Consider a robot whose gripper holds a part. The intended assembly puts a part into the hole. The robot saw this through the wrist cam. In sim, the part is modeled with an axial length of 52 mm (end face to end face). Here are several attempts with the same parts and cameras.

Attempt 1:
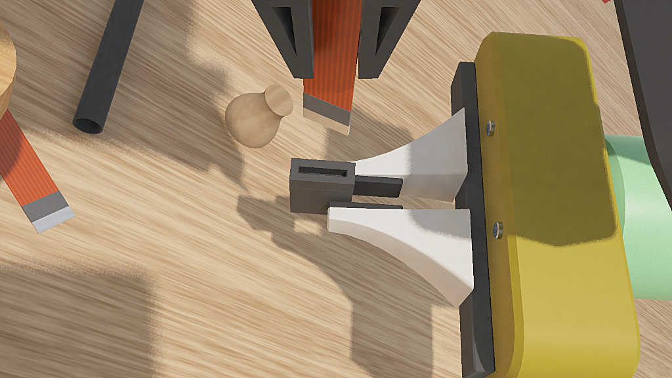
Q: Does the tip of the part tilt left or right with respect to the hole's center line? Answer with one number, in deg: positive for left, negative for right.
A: -1

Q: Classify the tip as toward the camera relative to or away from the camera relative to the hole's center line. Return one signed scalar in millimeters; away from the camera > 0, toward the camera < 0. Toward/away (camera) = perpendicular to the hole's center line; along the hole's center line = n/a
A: +0.1

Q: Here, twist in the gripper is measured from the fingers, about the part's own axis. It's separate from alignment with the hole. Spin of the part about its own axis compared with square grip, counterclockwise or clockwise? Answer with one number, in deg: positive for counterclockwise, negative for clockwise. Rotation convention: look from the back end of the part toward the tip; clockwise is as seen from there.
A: -26

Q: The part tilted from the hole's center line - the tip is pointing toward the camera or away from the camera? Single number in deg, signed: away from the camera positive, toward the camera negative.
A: -3

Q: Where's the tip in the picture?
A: (326, 125)

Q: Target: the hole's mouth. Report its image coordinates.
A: (322, 170)

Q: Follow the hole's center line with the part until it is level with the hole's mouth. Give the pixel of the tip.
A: (322, 170)

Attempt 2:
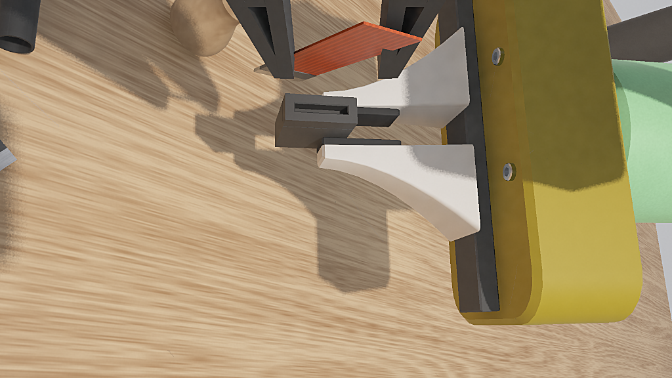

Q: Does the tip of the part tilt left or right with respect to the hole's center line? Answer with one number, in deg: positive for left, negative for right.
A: +21

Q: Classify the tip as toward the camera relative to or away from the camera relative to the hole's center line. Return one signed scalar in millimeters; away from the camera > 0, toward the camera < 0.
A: +2.5

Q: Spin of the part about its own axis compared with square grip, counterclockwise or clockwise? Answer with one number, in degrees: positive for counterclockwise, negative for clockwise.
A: -6

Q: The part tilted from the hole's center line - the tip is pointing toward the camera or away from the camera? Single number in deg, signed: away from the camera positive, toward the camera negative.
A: +7

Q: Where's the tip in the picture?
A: (277, 75)

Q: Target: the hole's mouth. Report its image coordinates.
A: (321, 108)

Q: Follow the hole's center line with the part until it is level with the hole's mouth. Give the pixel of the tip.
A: (275, 79)

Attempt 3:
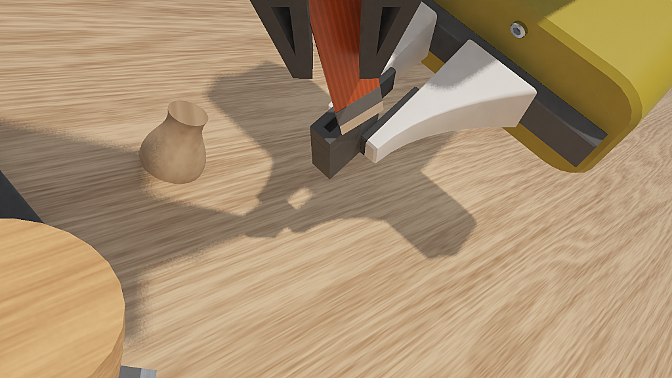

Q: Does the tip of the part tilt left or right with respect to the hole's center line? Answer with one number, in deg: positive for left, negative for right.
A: -10

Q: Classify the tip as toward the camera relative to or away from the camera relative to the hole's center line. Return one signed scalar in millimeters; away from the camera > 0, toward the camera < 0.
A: -3.5

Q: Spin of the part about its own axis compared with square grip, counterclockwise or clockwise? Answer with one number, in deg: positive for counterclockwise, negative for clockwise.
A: +31

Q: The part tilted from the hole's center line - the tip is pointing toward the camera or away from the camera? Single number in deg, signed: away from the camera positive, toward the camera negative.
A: -5

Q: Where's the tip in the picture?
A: (362, 121)

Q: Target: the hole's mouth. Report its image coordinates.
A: (346, 112)

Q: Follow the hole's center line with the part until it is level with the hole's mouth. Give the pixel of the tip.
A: (361, 125)

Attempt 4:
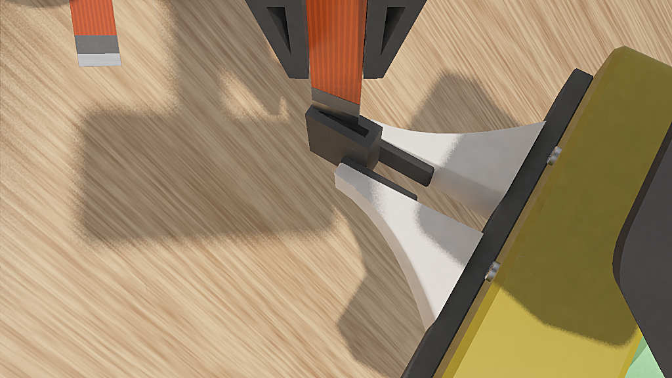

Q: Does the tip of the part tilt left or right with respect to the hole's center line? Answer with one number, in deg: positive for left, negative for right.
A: +1

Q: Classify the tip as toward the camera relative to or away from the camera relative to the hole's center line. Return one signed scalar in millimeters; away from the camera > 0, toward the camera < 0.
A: +1.3

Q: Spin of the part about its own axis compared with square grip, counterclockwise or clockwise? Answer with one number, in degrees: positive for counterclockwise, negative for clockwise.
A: -24

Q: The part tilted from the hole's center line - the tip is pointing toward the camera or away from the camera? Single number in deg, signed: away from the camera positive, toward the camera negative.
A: -2

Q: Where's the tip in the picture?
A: (335, 115)

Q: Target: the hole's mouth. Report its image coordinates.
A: (343, 120)

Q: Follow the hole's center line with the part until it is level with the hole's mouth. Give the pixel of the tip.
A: (335, 116)

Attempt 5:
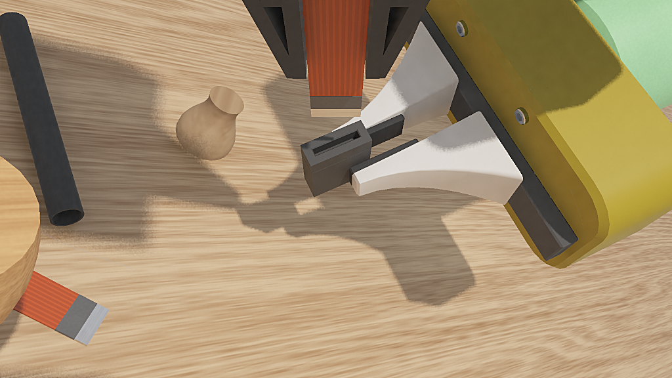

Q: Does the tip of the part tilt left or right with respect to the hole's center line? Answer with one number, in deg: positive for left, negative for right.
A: 0

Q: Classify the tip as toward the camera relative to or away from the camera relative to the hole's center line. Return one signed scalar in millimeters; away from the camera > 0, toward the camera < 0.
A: -0.2

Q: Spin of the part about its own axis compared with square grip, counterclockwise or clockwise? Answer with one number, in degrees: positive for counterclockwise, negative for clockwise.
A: 0

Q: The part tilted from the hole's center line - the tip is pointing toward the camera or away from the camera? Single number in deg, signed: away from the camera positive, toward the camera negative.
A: 0

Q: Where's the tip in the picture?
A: (335, 115)

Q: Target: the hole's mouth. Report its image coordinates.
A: (336, 142)

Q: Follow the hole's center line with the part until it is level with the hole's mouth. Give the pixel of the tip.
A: (335, 143)

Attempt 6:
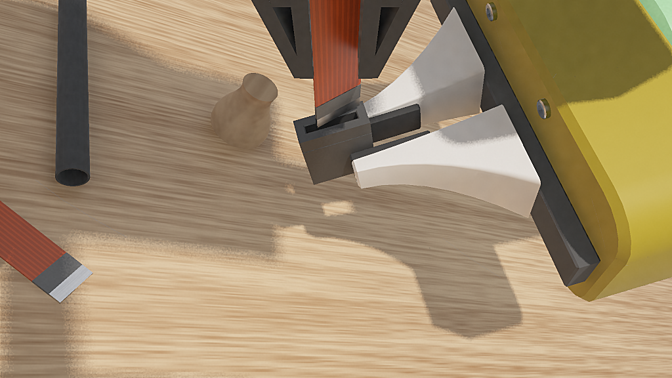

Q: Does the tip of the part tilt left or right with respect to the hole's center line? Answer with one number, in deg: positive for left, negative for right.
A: +6

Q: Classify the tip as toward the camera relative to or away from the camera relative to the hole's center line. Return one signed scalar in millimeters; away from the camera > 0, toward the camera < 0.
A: +0.2

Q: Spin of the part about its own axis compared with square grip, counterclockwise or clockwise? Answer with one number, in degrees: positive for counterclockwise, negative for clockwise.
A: +32

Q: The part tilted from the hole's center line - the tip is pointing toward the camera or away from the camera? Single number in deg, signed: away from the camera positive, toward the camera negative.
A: +6

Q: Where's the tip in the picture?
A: (337, 115)

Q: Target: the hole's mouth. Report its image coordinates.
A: (331, 121)

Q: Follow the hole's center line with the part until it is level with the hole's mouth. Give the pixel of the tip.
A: (338, 119)

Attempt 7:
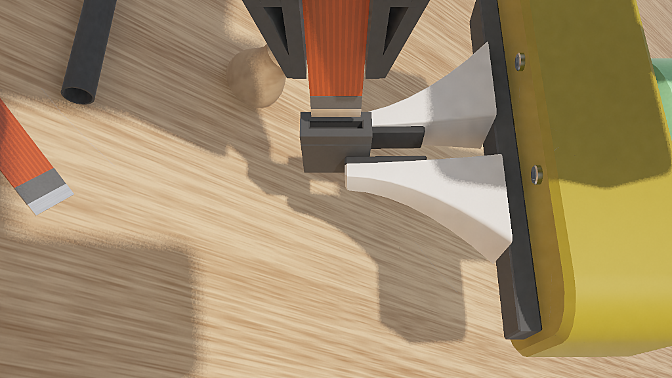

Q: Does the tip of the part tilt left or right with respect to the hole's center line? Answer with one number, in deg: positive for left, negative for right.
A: 0

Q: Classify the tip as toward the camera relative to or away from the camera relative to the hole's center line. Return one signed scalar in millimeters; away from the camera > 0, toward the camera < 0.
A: 0.0

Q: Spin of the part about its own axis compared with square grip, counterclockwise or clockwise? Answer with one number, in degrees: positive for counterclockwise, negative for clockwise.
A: 0

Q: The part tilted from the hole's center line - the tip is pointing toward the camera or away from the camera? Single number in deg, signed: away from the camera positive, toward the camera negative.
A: 0

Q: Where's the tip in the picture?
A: (335, 115)

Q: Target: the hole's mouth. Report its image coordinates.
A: (335, 124)

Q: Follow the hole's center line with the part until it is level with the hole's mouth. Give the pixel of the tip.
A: (335, 124)

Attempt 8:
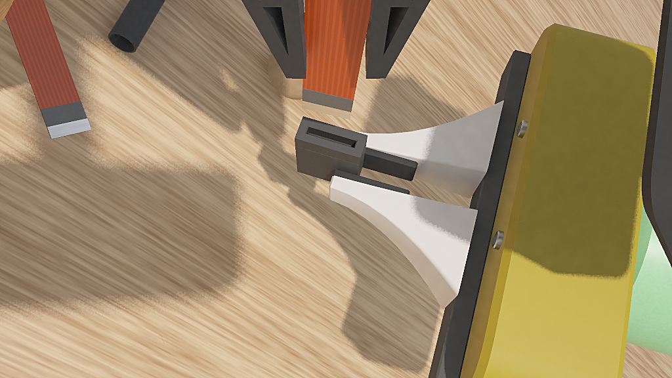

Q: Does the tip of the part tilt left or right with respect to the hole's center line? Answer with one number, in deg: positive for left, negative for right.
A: +2

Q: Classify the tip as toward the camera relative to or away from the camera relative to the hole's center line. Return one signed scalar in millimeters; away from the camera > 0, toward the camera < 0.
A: +0.4

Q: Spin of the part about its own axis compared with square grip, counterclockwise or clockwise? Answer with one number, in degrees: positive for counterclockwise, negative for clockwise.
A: -13

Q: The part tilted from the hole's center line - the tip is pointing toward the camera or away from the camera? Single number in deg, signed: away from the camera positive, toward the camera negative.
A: +1

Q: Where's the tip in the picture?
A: (326, 112)

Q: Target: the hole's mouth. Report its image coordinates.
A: (331, 136)

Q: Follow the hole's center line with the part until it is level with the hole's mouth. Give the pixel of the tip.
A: (325, 135)
